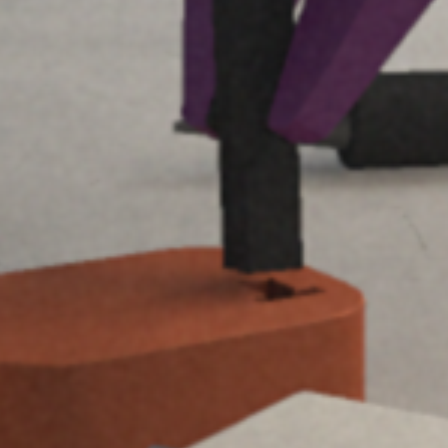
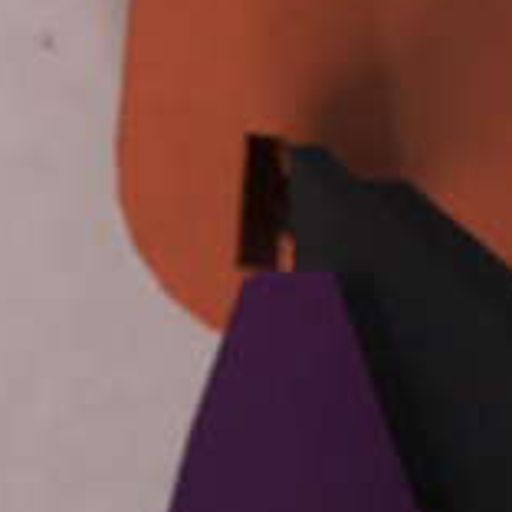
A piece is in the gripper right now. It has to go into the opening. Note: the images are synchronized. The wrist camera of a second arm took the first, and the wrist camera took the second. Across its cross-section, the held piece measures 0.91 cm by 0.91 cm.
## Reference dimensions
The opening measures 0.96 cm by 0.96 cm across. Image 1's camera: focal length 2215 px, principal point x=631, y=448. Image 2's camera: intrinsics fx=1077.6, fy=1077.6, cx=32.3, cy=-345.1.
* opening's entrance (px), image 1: x=273, y=288
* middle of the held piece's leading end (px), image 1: x=255, y=269
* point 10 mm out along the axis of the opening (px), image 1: x=273, y=215
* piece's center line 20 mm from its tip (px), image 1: x=249, y=119
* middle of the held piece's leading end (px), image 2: x=350, y=208
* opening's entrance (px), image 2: x=305, y=208
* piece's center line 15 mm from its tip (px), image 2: x=421, y=284
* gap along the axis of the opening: 2 mm
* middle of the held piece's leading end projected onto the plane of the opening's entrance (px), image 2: x=347, y=203
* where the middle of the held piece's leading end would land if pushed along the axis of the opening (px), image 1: x=255, y=283

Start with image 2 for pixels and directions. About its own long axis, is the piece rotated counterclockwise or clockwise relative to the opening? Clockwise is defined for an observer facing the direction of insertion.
counterclockwise

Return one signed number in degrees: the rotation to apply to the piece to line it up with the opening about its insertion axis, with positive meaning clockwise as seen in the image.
7

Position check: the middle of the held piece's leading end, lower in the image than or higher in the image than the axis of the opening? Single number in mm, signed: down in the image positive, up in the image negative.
0

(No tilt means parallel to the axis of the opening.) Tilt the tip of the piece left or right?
Right

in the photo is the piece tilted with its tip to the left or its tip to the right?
left

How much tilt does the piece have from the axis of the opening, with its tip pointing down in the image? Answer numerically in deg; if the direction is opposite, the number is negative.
-5

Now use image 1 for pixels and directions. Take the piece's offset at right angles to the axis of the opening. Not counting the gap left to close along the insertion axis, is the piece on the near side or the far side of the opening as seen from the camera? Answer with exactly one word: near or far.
far
